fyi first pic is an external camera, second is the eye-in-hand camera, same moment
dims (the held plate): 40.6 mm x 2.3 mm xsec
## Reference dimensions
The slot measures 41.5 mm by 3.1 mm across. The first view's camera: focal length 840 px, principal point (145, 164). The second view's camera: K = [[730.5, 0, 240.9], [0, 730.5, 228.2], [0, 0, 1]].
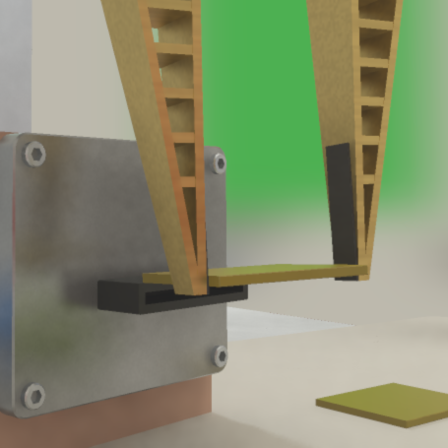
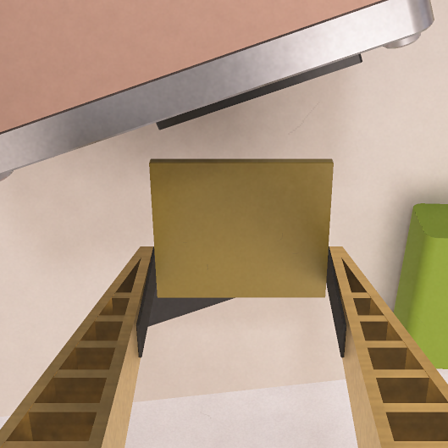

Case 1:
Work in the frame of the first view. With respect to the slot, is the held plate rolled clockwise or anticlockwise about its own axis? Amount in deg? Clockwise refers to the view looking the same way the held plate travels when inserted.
1° anticlockwise
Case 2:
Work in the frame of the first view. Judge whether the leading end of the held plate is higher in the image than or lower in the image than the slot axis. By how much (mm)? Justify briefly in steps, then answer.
Leading end at (212, 272), slot at (197, 292)
Gap along the axis ≈ 11.8 mm
Pushed straight in, it lands at (177, 270)
Its miss has a component of 20.0 px toward the top of the picture
Scale that way ≈ 3.74 px/mm
Offset = 20.0 / 3.74 = 5.3 mm
=> 5.3 mm higher
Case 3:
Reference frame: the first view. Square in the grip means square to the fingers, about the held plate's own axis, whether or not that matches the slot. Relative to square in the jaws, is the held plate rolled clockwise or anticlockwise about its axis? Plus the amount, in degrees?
0°
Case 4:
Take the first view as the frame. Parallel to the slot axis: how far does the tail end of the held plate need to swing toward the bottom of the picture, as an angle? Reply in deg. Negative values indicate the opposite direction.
+1
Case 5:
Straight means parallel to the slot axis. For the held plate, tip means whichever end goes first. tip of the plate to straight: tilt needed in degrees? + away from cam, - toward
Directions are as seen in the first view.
-19°
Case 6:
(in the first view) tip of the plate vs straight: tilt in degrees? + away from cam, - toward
+19°
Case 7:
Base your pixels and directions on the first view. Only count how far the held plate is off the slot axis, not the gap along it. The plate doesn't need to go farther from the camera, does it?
Yes, it does.
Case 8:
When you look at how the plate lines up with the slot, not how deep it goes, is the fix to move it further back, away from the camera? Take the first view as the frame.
Yes
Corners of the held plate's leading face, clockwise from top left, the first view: (141, 273), (276, 263), (277, 272), (142, 282)
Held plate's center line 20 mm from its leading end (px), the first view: (257, 274)
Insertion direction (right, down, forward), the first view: [-0.73, 0.03, 0.69]
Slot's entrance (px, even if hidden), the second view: (257, 90)
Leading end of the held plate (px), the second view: (241, 160)
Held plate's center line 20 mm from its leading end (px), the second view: (241, 240)
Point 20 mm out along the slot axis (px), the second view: (284, 168)
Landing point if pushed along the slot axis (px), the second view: (223, 113)
